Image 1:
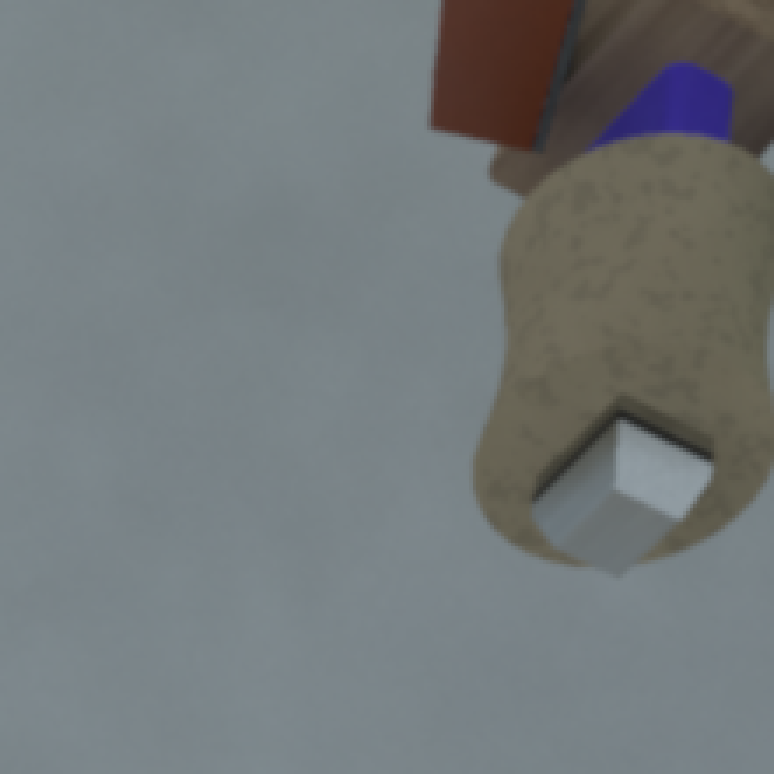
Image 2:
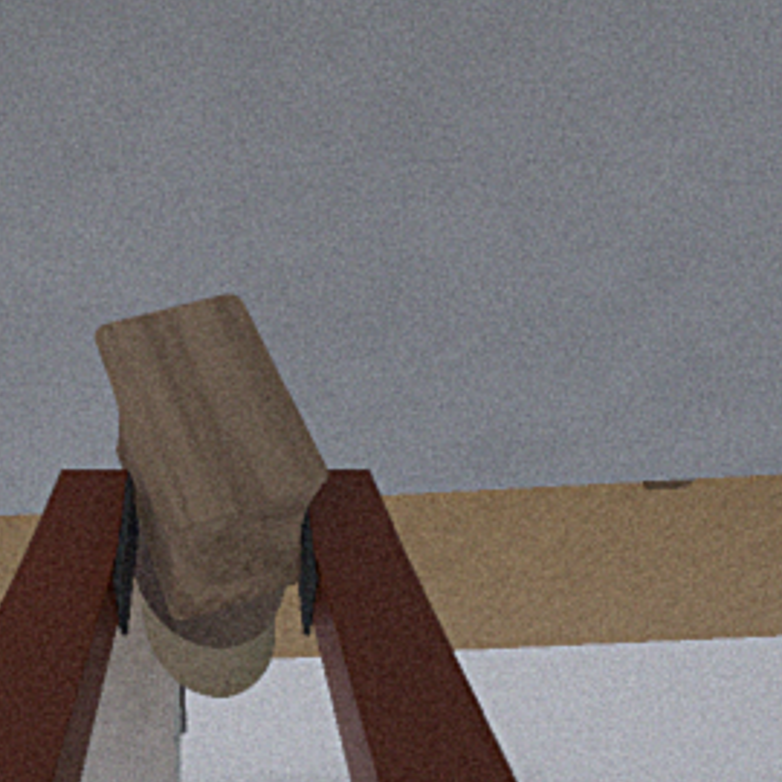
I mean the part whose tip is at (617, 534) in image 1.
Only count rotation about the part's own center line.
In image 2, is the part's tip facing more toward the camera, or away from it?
away
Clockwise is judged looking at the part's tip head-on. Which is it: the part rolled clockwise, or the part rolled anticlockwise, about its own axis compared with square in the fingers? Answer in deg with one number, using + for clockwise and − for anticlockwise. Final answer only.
19.2
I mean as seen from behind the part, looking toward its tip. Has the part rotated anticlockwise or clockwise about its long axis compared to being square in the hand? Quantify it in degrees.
19.2° anticlockwise
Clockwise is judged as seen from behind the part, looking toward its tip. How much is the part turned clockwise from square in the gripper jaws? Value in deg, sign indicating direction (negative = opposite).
-19.2
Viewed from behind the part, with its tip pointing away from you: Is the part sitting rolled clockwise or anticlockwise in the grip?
anticlockwise
